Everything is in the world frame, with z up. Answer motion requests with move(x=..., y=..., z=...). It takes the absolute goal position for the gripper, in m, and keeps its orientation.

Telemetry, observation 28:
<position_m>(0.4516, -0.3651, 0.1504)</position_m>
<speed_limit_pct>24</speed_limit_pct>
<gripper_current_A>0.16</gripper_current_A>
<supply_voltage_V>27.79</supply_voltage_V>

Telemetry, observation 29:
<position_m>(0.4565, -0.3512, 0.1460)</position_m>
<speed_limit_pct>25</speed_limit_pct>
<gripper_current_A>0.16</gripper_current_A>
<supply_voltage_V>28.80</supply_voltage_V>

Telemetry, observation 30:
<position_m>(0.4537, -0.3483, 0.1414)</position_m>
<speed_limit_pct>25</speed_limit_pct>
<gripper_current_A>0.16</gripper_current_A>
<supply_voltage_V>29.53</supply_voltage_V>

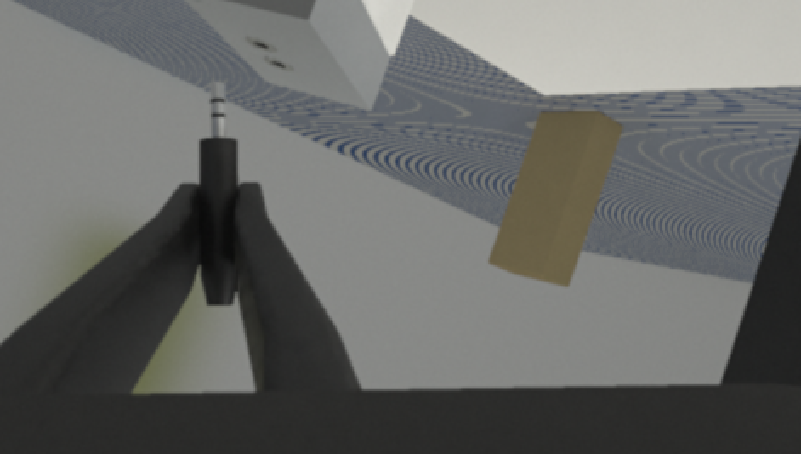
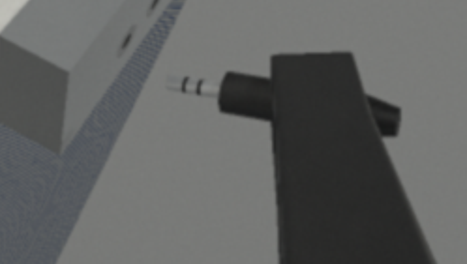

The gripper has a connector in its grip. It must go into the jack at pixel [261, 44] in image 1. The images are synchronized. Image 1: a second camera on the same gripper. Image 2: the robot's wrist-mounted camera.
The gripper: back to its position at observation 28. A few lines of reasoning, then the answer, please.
Now at (0.4537, -0.3483, 0.1414)
Move by (-0.0021, -0.0168, 0.0090)
x: 0.4537 - 0.0021 = 0.4516
y: -0.3483 - 0.0168 = -0.3651
z: 0.1414 + 0.0090 = 0.1504
Answer: move(x=0.4516, y=-0.3651, z=0.1504)
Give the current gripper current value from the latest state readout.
0.16 A
